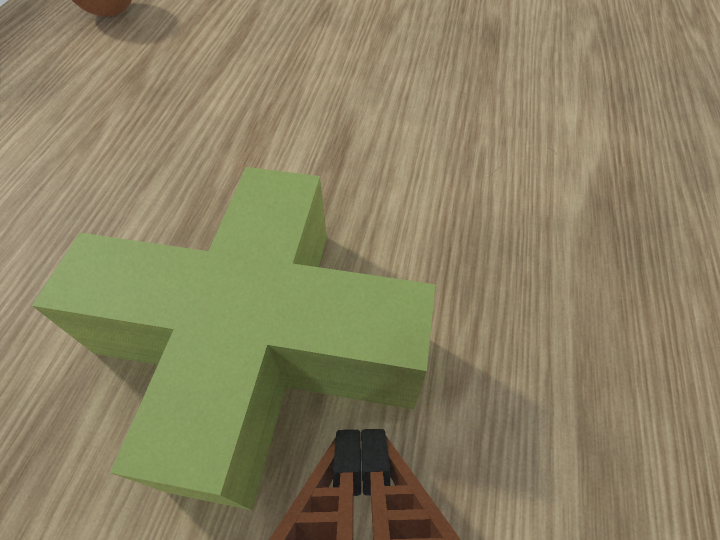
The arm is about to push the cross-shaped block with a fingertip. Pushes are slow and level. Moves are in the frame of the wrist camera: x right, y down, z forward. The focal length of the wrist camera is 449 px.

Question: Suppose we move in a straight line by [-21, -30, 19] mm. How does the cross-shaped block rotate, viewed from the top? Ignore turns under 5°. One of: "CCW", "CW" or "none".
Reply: CCW

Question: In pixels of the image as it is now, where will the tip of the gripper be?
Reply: [298, 329]

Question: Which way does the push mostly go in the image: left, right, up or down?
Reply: up
